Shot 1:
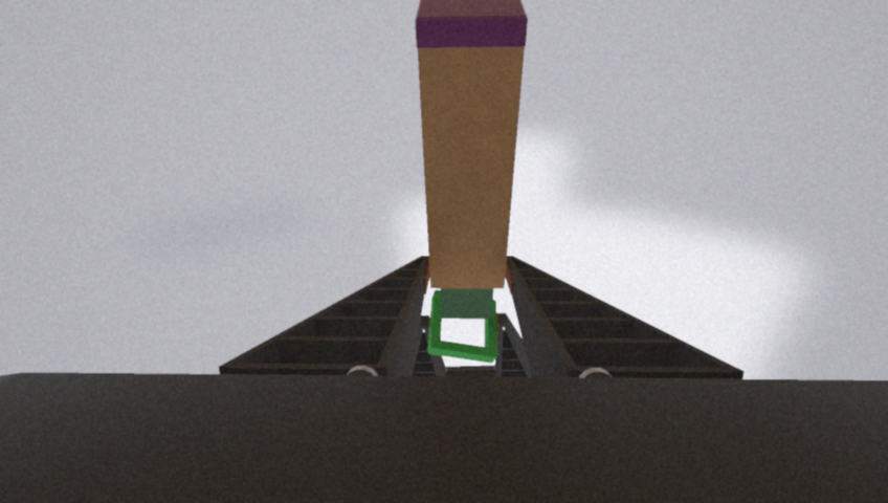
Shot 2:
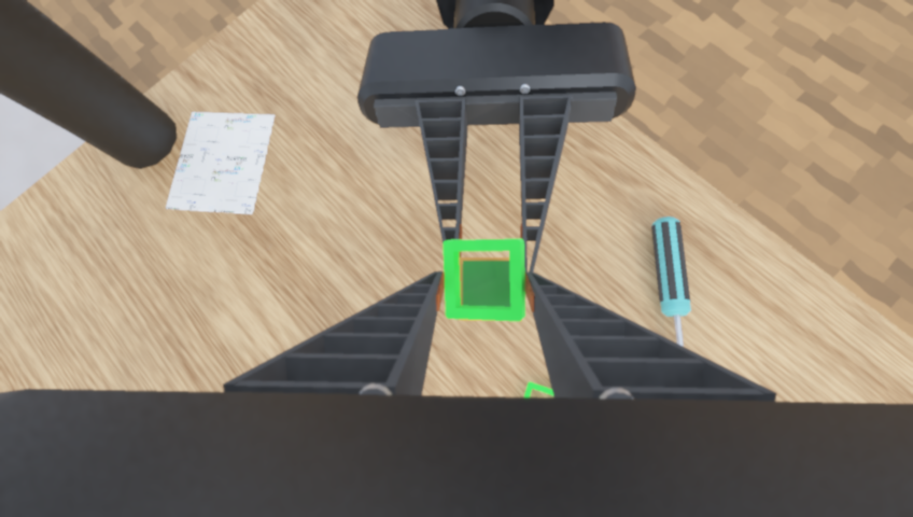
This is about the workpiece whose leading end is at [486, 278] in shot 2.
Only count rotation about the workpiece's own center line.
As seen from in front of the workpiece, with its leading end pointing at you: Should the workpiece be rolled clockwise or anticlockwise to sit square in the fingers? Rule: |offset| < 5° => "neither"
neither
